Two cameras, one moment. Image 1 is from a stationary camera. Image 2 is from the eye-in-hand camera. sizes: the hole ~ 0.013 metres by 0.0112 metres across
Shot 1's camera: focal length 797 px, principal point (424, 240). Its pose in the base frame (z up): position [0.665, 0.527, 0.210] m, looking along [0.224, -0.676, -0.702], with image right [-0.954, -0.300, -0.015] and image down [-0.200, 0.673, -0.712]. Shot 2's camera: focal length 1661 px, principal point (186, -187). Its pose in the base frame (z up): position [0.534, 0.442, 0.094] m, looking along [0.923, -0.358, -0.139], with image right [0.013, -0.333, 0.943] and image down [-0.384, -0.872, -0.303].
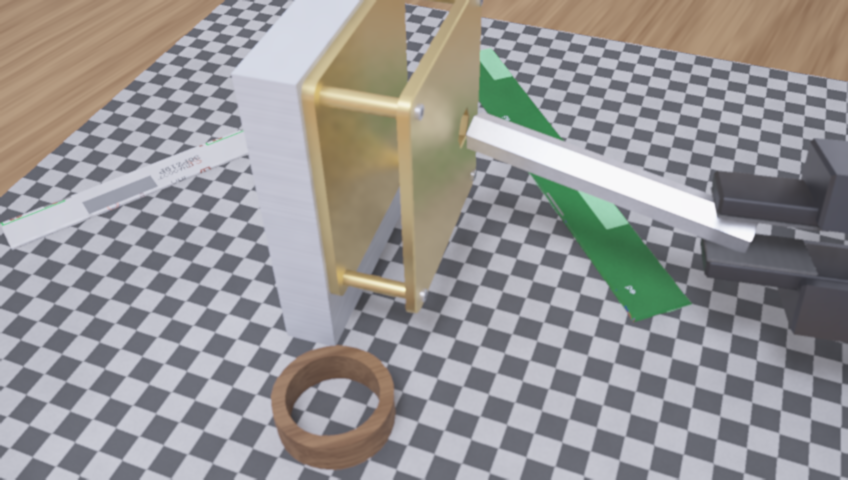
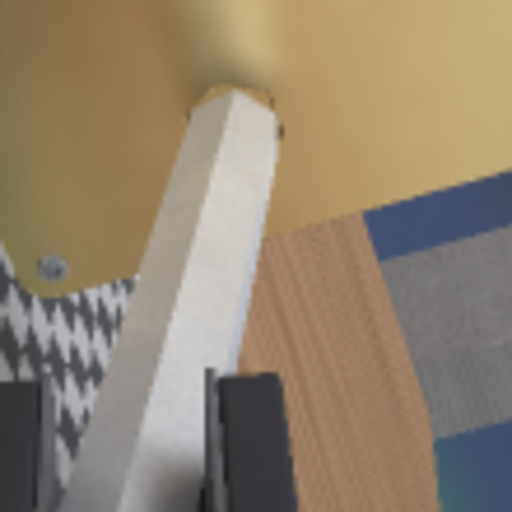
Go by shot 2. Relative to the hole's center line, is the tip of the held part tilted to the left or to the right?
right
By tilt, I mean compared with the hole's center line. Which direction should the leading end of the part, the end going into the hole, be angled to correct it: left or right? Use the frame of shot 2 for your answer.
left
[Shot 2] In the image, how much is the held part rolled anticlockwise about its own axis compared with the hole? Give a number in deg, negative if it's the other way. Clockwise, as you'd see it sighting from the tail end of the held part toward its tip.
-19.5
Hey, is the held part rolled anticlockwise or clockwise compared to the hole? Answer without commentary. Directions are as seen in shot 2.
clockwise
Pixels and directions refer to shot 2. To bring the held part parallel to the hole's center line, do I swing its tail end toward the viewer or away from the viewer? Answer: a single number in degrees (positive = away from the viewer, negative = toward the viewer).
+11.0
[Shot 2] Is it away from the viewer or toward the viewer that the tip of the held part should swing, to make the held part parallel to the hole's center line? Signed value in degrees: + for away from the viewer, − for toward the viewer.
-11.0
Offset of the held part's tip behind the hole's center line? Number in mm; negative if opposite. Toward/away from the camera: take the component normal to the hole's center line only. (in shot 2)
-1.1
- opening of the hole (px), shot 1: (463, 127)
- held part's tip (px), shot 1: (474, 130)
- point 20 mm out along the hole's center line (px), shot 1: (525, 138)
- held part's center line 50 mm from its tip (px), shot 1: (625, 186)
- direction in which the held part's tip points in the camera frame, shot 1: [-0.87, -0.38, 0.33]
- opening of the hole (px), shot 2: (233, 125)
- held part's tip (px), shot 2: (234, 135)
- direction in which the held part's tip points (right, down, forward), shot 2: [0.13, -0.20, 0.97]
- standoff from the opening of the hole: 3.8 mm
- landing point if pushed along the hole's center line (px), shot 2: (234, 118)
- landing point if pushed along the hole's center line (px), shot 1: (463, 128)
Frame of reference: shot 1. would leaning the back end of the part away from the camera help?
yes
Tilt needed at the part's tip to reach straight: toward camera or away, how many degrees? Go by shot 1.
Toward, 8.1°
